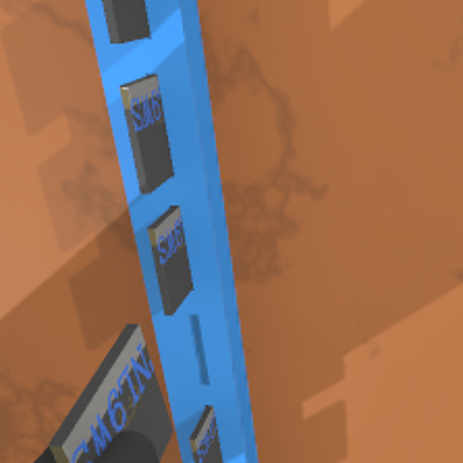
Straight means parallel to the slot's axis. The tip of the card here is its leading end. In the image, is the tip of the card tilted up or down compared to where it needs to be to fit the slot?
up
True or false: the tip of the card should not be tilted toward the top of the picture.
True
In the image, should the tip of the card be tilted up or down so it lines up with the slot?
down
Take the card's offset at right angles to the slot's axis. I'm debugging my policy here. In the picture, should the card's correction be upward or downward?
Downward
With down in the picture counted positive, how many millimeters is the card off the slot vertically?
-36 mm
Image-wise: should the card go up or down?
Down
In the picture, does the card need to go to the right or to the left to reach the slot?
It needs to go to the left.
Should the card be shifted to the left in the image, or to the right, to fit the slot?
It should be shifted to the left.
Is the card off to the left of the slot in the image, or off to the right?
It's off to the right.
